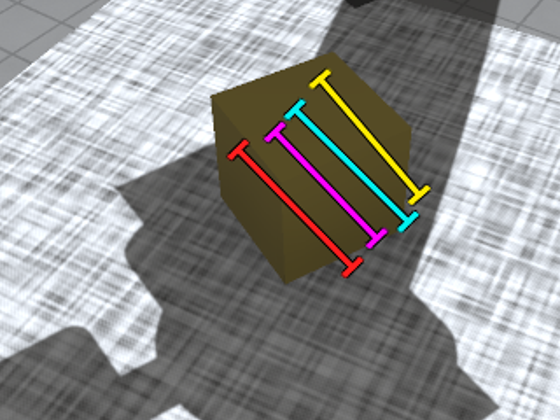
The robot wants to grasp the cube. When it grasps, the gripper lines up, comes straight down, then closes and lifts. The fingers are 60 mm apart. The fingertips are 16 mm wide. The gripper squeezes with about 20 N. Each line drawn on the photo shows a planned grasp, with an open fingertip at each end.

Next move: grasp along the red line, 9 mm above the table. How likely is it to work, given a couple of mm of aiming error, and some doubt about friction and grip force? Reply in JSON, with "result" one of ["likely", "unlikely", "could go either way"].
{"result": "likely"}
